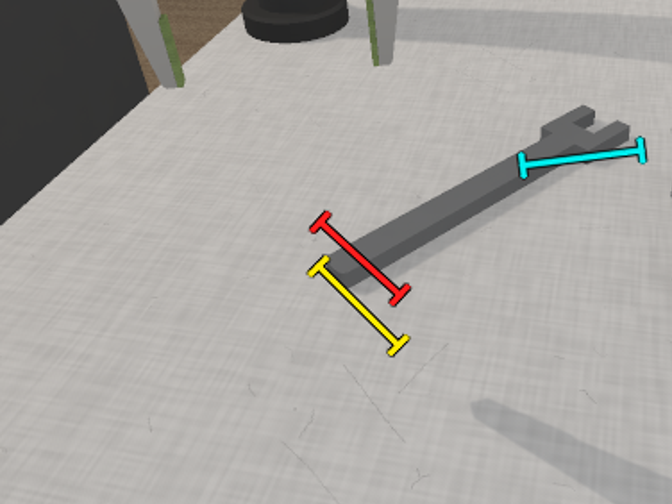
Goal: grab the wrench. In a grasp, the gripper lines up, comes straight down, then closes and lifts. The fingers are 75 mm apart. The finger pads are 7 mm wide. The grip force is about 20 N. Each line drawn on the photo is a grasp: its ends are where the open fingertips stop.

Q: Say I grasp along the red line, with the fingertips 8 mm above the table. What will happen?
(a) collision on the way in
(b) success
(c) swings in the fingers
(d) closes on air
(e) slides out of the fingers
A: c
